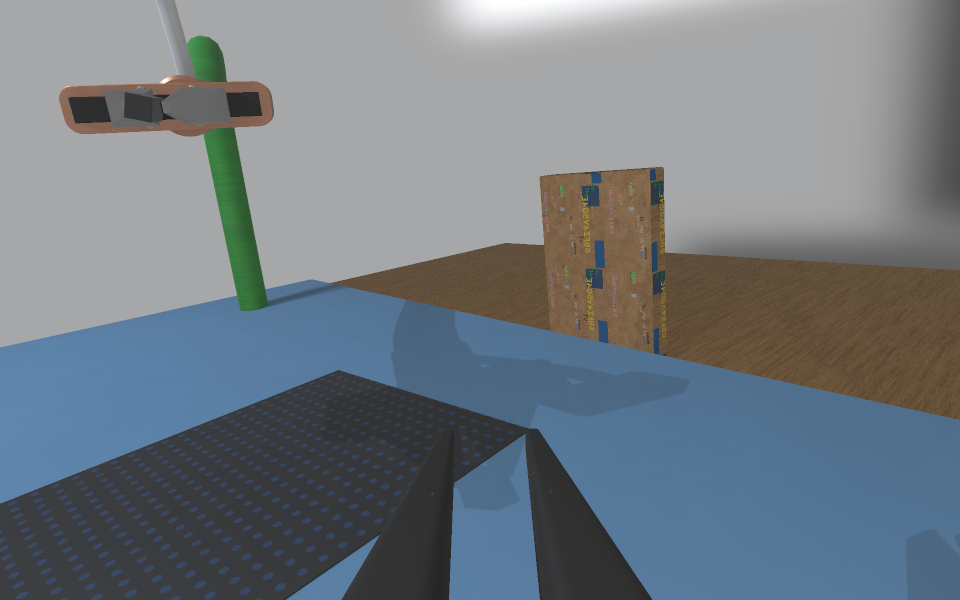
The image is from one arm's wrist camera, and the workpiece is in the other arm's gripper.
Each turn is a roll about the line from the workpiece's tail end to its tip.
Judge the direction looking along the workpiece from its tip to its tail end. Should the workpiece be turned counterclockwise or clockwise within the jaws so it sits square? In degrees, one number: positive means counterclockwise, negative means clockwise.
15

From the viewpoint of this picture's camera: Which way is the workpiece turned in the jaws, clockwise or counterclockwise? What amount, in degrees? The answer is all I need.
clockwise, 15°
